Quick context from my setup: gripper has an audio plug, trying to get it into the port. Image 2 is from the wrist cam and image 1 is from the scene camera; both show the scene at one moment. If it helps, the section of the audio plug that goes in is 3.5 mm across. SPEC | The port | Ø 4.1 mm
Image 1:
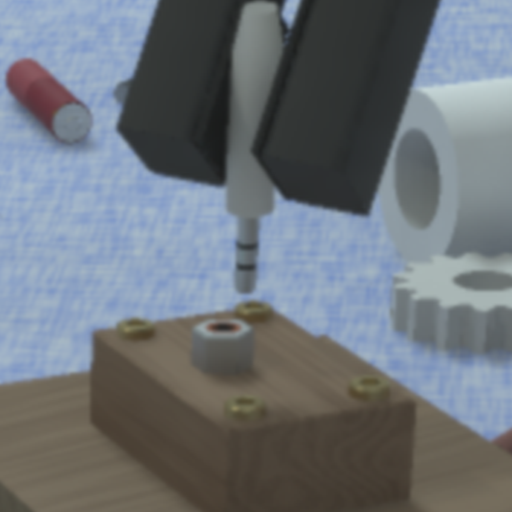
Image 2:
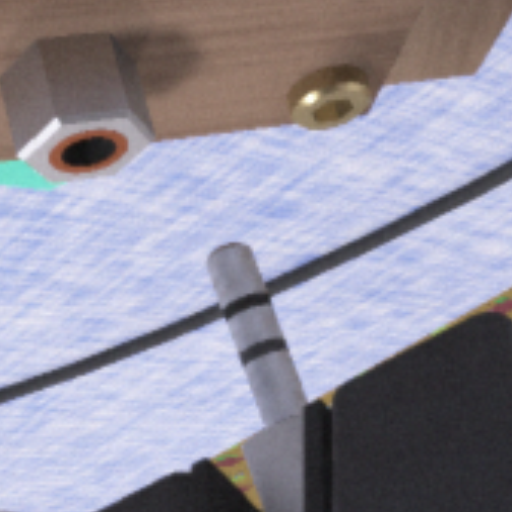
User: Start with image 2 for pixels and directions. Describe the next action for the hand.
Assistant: Swing the audio plug's tail end 4.9° left and 3.5° toward the camera, pivoting on its tip. Move the audio plug 7.6 mm left and 2.6 mm toward the camera. Then push it straight in.
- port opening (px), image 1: (223, 327)
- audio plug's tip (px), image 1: (244, 291)
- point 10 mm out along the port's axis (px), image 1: (226, 268)
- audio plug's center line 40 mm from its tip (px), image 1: (258, 47)
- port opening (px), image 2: (88, 151)
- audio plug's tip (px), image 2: (225, 249)
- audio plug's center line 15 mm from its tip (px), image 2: (296, 442)
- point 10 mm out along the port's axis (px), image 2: (121, 280)
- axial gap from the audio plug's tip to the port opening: 8.7 mm
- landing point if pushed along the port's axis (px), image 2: (196, 141)
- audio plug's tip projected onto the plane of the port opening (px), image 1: (242, 343)
